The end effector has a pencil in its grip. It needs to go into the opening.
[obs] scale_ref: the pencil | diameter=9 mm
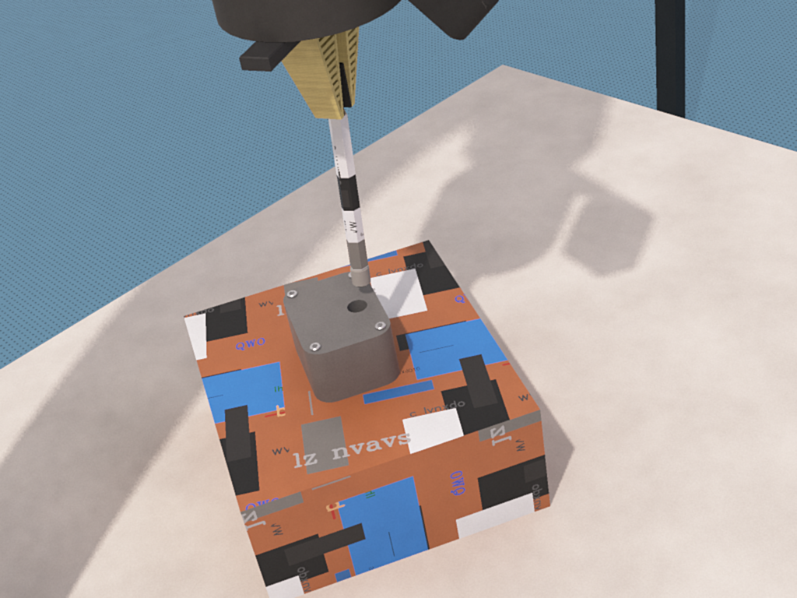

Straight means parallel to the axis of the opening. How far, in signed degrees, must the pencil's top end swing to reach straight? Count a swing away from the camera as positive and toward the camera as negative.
-6°

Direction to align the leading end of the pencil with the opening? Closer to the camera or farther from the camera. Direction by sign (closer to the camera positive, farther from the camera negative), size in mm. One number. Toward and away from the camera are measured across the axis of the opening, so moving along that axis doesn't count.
+8

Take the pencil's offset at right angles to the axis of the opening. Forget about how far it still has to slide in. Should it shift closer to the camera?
Yes
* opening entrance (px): (357, 306)
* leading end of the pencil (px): (361, 283)
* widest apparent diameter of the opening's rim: 20 px
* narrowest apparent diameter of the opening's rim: 12 px
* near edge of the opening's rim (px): (358, 312)
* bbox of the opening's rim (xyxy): [347, 299, 367, 312]
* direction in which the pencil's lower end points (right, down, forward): [0.11, 0.85, 0.51]
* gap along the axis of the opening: 7 mm
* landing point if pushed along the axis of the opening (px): (364, 294)
